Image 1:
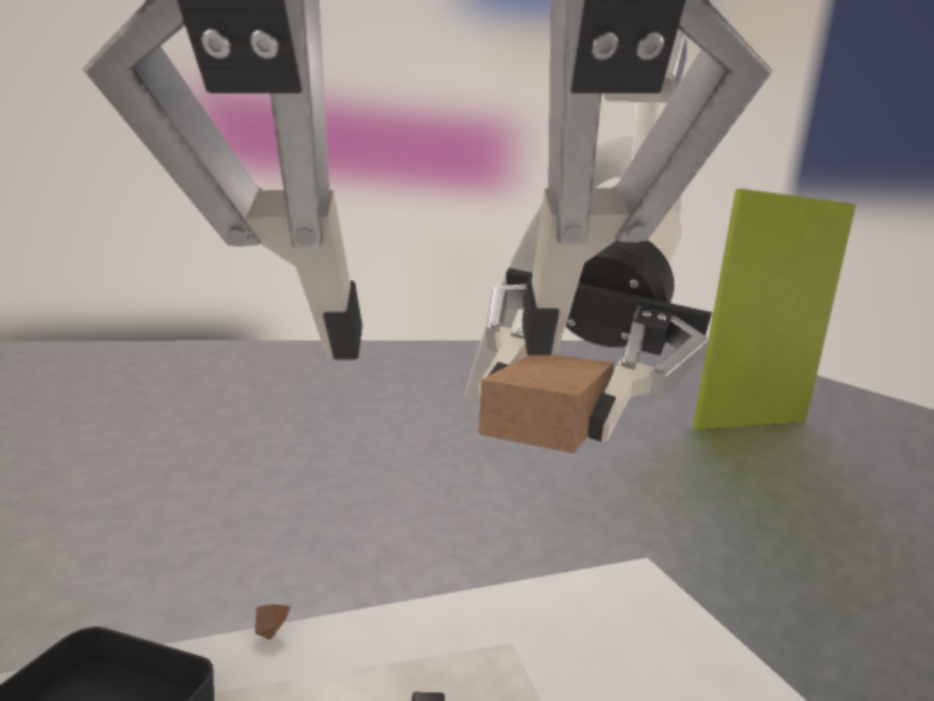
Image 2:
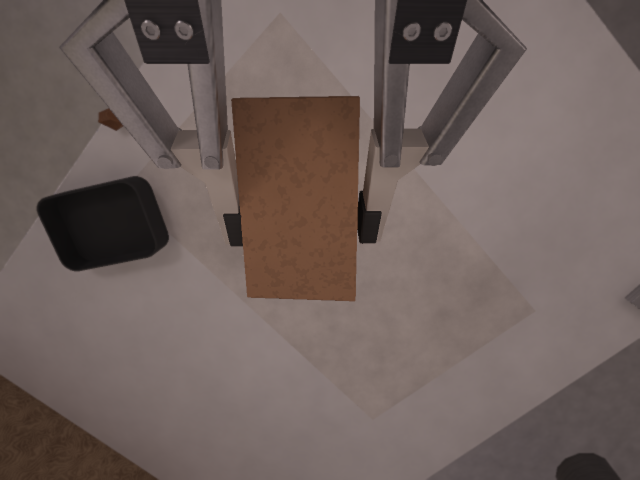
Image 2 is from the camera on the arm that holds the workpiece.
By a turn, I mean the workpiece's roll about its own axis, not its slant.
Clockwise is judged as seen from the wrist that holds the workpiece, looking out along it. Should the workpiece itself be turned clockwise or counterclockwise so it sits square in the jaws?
Counterclockwise
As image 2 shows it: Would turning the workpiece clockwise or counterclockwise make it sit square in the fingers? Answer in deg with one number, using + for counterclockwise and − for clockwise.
8
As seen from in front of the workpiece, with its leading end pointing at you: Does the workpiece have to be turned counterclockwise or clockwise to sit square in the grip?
Clockwise
